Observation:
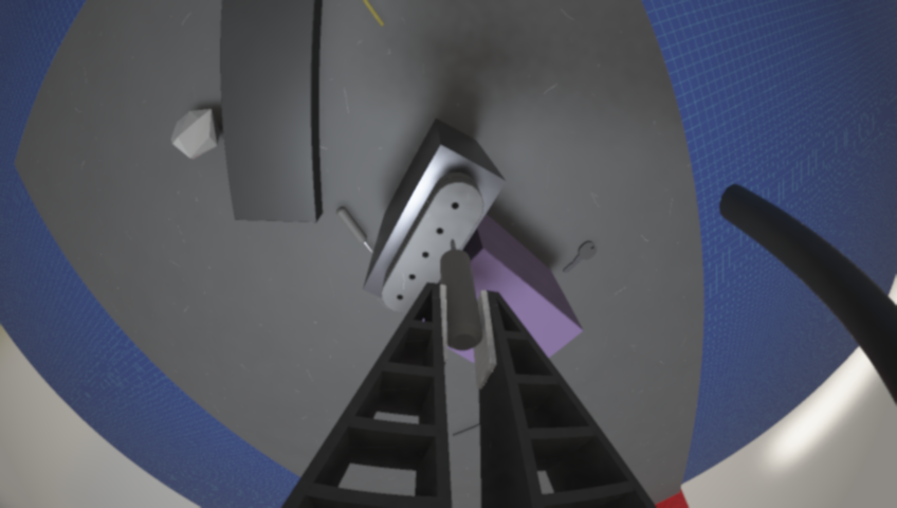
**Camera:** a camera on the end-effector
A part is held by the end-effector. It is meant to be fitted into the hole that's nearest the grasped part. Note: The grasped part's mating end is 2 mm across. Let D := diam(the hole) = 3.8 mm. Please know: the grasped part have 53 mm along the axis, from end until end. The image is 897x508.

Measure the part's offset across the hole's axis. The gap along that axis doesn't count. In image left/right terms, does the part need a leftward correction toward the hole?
No
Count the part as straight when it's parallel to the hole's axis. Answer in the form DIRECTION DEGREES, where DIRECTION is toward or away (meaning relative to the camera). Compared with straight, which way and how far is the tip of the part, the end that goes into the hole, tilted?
toward 2
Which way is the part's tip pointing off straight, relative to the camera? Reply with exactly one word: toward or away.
toward
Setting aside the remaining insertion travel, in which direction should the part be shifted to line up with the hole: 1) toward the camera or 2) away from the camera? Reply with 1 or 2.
2
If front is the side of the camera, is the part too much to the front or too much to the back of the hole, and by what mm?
Too much to the front, 2.3 mm.
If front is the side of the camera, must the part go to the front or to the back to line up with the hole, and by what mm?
To the back, 2.3 mm.
